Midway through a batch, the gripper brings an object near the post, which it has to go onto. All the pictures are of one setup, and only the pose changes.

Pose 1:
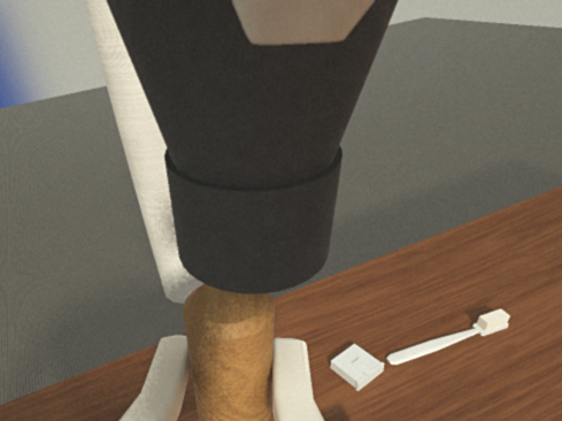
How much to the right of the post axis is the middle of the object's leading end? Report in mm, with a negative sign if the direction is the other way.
4.4
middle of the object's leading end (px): (252, 246)
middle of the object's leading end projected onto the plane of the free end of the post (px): (253, 328)
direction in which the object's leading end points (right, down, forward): [0.03, 0.76, 0.65]

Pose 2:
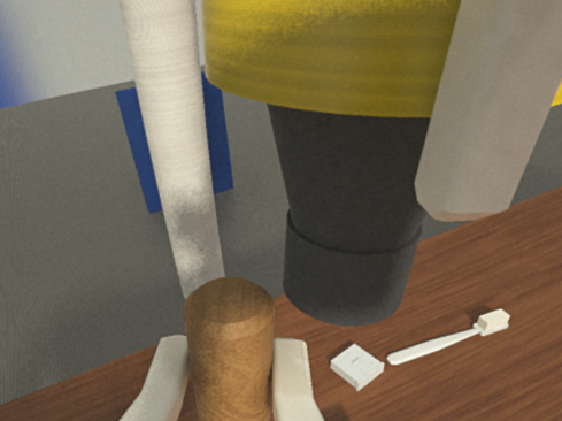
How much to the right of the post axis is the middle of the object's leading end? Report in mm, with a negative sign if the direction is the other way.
21.2
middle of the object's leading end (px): (340, 287)
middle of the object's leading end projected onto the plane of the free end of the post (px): (340, 290)
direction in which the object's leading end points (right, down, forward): [0.02, 0.79, 0.61]

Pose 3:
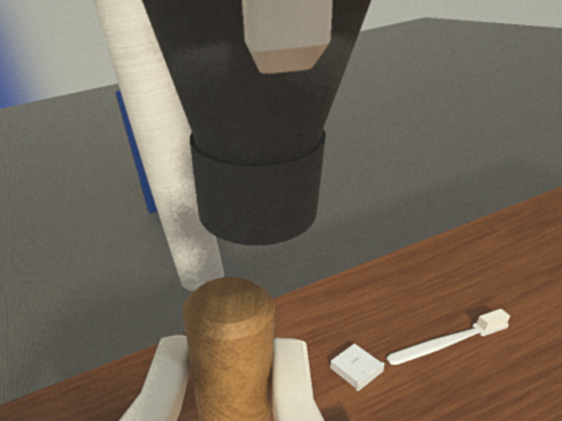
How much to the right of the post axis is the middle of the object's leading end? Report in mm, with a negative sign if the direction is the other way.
5.9
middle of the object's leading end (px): (257, 210)
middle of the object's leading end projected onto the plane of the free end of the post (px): (257, 268)
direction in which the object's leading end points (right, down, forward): [0.04, 0.73, 0.69]

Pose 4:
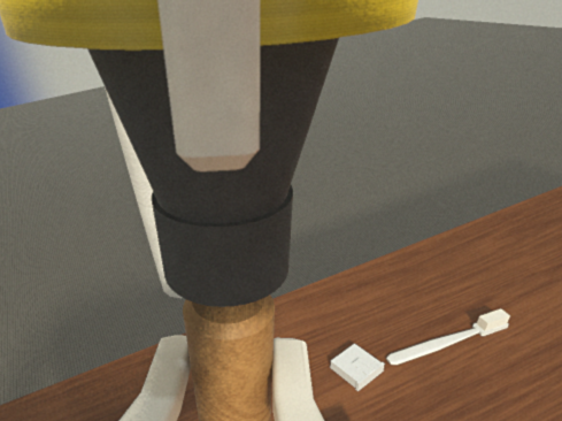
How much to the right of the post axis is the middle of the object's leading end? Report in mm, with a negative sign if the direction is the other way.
0.0
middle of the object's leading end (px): (226, 267)
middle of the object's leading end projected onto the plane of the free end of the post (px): (228, 298)
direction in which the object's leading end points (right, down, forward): [0.03, 0.79, 0.62]

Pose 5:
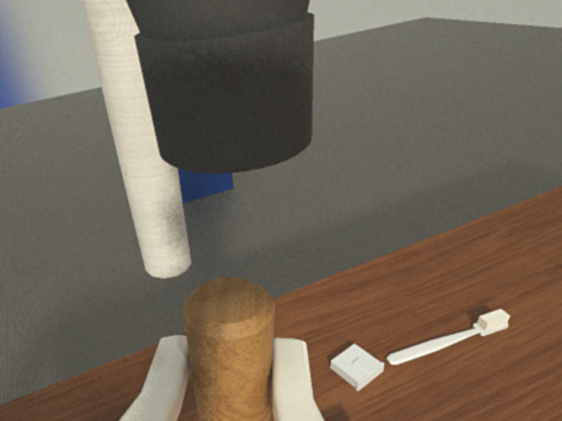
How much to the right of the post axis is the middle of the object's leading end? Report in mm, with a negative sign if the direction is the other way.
2.3
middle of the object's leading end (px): (235, 142)
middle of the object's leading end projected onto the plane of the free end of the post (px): (240, 298)
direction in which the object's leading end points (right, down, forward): [0.10, 0.78, 0.62]

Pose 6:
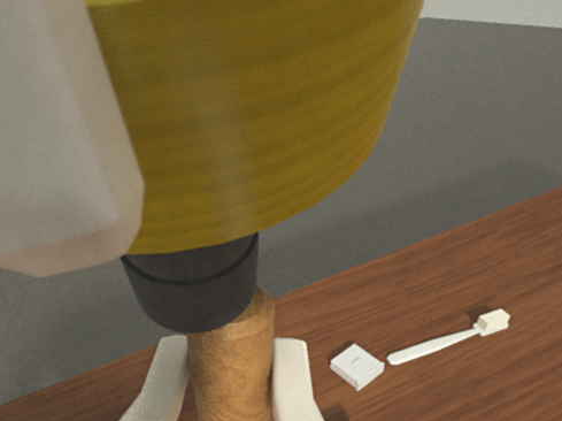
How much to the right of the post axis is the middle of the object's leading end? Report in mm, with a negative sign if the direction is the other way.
-5.6
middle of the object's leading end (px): (196, 279)
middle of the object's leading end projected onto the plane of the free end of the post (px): (198, 300)
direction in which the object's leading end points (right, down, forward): [0.02, 0.55, 0.83]

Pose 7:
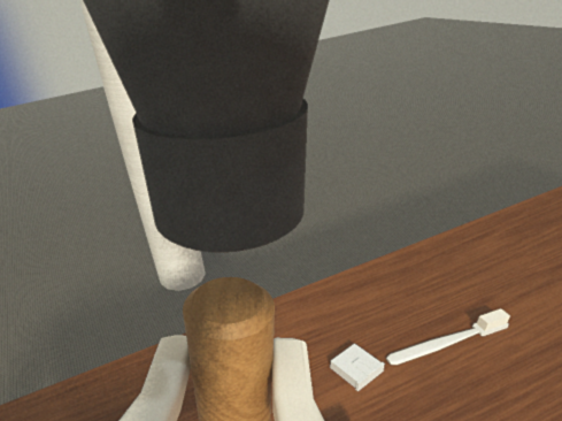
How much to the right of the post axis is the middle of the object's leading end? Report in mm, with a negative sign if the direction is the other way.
0.9
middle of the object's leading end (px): (228, 211)
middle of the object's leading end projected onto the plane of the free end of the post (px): (233, 315)
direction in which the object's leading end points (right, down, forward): [0.07, 0.78, 0.62]

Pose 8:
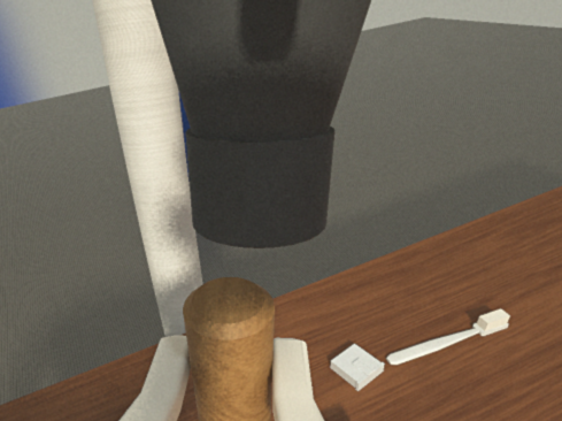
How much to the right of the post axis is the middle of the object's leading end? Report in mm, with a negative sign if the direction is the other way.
5.8
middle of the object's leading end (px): (258, 222)
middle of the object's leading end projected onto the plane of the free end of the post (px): (258, 295)
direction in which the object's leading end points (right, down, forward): [0.02, 0.88, 0.48]
